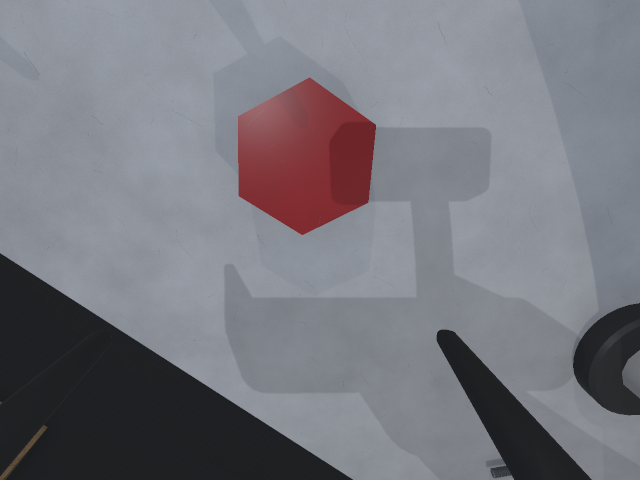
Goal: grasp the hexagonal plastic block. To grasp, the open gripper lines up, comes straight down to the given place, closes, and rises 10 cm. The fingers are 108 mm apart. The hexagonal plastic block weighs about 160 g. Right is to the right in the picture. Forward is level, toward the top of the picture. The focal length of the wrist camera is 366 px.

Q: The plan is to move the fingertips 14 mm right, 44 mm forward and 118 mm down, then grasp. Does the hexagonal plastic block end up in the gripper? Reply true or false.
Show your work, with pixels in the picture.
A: Open fingertips: [223, 163] and [401, 165]
Their height above the table: 17 mm
Way in: clear.
The fingers overlap it by 19 mm from their tips.
Width at the pads: 74 mm
Once gripped, the pads press on it head-on.
Weight: about 160 g
Center of mass: [305, 158], 4 mm horizontally from the middle of where it's gripped
The pads can hold that.
Answer: true

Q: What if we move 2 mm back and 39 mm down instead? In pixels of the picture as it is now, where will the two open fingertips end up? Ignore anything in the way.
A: [158, 291] and [406, 291]

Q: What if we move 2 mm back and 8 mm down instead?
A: [124, 329] and [428, 328]

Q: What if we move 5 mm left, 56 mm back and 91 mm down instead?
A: [194, 335] and [370, 334]

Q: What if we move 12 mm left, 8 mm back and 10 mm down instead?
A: [94, 342] and [392, 340]

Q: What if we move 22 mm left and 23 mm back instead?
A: [60, 396] and [370, 393]

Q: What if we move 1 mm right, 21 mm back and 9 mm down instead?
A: [137, 374] and [425, 371]

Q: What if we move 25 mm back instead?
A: [124, 400] and [429, 397]
